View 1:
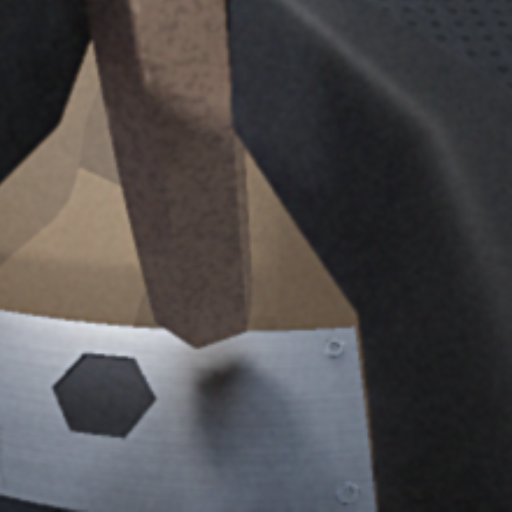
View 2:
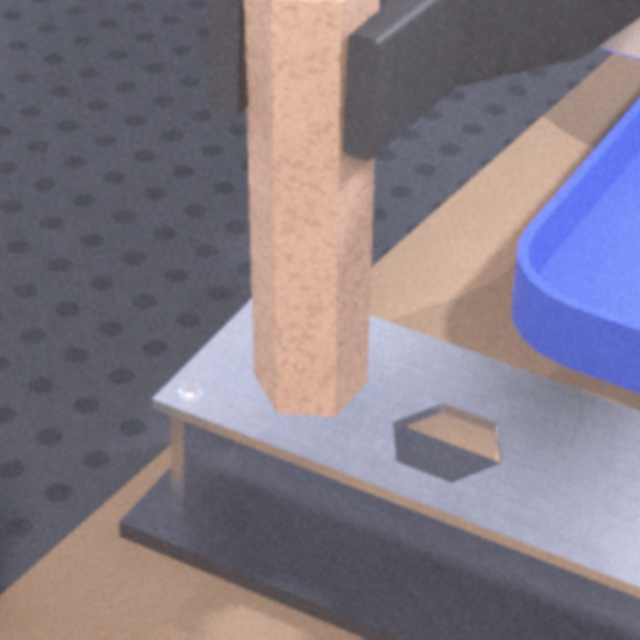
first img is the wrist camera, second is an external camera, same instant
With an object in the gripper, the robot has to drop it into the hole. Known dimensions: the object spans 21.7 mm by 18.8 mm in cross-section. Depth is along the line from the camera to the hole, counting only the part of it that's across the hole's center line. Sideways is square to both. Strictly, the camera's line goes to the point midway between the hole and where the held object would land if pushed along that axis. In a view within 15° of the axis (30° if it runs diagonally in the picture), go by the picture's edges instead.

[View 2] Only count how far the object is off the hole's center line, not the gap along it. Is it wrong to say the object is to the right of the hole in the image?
Yes

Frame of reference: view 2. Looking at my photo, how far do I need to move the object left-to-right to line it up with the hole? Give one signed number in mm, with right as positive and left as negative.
+27.2 mm

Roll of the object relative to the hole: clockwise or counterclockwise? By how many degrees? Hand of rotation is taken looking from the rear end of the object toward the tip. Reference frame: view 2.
Counterclockwise, 24°

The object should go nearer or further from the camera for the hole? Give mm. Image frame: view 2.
Further, 4.9 mm.

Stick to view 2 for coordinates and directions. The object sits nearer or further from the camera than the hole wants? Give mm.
Nearer, 4.9 mm.

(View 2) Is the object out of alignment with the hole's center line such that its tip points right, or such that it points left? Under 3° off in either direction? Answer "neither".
neither

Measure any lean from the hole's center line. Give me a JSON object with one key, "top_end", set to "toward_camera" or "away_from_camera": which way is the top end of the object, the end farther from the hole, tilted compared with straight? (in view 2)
{"top_end": "toward_camera"}

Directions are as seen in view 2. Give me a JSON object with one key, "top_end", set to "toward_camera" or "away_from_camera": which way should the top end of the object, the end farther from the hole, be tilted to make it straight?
{"top_end": "away_from_camera"}
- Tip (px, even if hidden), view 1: (205, 310)
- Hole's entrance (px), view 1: (103, 394)
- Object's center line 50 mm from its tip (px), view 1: (179, 127)
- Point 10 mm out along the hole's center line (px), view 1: (94, 379)
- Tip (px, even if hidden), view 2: (310, 382)
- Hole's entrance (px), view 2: (447, 442)
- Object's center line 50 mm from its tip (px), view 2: (311, 186)
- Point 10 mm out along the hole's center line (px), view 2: (450, 402)
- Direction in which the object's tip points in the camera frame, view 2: [-0.04, 0.73, 0.68]
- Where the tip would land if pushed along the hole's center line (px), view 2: (307, 449)
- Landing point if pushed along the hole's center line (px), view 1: (208, 340)

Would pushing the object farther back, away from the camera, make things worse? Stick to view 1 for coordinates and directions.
Yes

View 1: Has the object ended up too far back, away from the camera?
Yes
